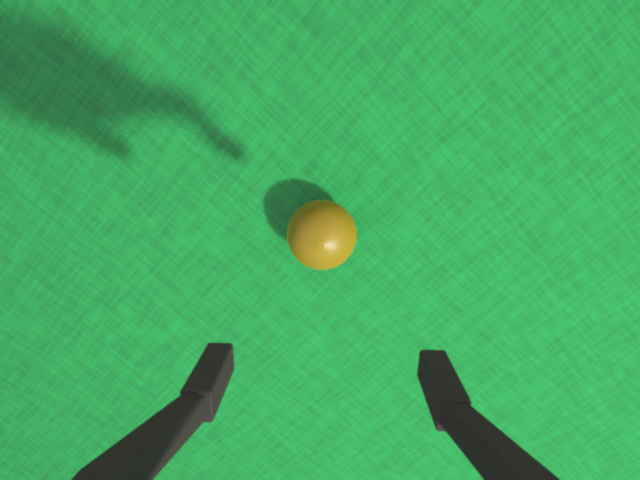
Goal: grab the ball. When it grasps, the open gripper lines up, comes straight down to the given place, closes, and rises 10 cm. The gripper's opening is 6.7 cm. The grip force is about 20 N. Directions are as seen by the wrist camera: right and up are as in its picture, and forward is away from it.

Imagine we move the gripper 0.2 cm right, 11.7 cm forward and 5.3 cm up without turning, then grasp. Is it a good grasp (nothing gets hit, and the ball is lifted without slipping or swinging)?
Yes

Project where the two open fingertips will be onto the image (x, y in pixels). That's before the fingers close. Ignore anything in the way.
[277, 225] and [375, 228]

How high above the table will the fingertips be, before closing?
2.8 cm
